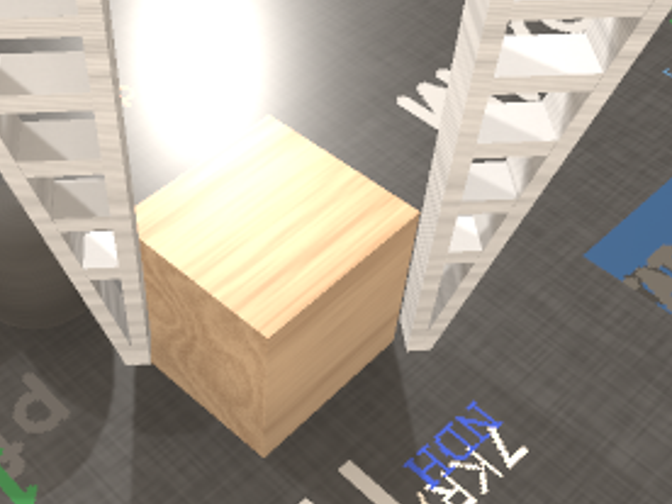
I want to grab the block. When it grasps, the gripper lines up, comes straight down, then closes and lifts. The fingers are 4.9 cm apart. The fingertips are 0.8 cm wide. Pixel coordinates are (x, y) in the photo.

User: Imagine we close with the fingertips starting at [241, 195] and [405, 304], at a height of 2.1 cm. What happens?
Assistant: It's held firmly, and lifts cleanly.
